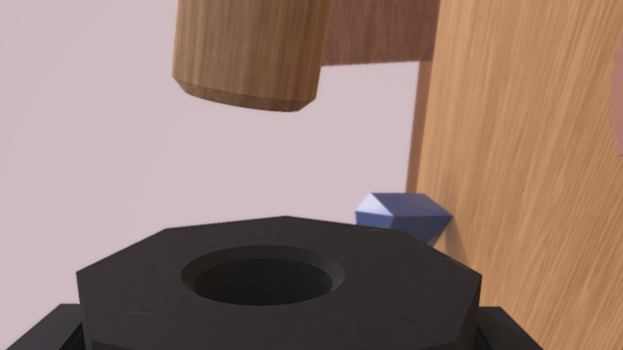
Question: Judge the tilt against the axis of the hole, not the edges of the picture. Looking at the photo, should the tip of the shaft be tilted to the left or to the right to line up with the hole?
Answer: To the right.
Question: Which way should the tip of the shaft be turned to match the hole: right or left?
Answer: Right
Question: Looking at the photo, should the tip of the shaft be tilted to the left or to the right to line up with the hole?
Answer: To the right.
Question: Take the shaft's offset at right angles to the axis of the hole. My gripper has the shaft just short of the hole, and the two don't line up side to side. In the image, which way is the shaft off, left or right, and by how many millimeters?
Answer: Left, 2.8 mm
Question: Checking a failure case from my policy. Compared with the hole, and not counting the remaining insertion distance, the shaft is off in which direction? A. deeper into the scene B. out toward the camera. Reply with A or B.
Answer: B
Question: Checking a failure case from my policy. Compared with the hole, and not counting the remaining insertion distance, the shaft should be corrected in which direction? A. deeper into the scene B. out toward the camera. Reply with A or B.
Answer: A
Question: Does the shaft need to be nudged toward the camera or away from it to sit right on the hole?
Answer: Away from it
